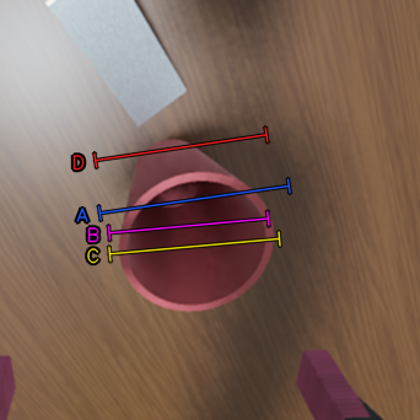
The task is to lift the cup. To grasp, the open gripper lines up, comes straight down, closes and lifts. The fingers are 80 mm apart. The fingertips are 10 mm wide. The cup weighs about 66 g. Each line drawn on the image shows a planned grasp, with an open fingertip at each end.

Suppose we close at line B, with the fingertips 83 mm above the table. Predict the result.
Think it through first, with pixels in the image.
Open fingertips: (109, 233) and (268, 218)
Way in: clear.
The fingers overlap it by 24 mm from their tips.
Width at the pads: 69 mm
Once gripped, the pads press on it about 5° from head-on.
Weight: about 66 g
Center of mass: (180, 203), 2 mm horizontally from the middle of where it's gripped
The pads can hold that.
Answer: It's held firmly, and lifts cleanly.
